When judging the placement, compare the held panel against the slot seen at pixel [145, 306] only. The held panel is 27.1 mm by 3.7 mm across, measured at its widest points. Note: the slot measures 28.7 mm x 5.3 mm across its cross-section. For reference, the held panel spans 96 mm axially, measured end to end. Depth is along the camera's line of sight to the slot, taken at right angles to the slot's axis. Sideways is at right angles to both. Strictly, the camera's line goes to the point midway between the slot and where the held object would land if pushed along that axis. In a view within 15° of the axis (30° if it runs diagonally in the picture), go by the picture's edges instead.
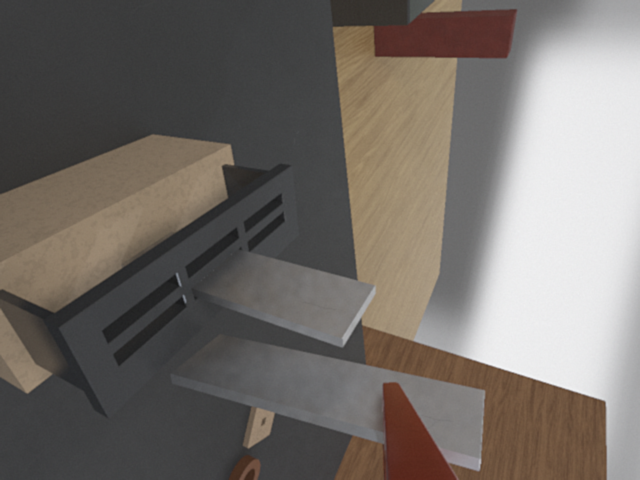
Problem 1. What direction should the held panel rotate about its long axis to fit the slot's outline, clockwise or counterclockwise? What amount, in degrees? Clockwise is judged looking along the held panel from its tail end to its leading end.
counterclockwise, 14°
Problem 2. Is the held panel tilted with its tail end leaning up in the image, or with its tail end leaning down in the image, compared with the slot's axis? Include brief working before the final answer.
Leading end at (197, 356)
50 mm back along its center line: (324, 387)
If it were straight, that would be at (319, 408)
The difference has a component of 21.2 px up in the image
At about 3.4 px/mm, that's 21.2 / 3.4 = 6.2 mm
Its tail end leans asin(6.2 / 50) = 7° that way, so its leading end points down in the image
Answer: up
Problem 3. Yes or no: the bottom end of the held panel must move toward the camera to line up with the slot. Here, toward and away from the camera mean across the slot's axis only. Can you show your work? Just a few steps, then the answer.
Leading end at (197, 356), slot at (145, 306)
Gap along the axis ≈ 3.6 mm
Pushed straight in, it lands at (190, 353)
Its miss has a component of 61.0 px away from the camera
Scale that way ≈ 1.97 px/mm
Offset = 61.0 / 1.97 = 31.0 mm
Answer: yes
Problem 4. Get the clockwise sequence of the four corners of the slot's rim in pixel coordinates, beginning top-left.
(102, 330), (176, 273), (180, 286), (108, 344)
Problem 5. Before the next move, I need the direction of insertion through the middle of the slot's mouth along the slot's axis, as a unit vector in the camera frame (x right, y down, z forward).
[-0.88, -0.20, 0.42]
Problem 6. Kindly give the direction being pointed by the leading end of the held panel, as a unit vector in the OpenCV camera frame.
[-0.92, -0.09, 0.38]
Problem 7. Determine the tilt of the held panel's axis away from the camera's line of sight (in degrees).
54°
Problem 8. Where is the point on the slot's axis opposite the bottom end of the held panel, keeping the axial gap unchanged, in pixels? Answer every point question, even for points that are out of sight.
(153, 309)
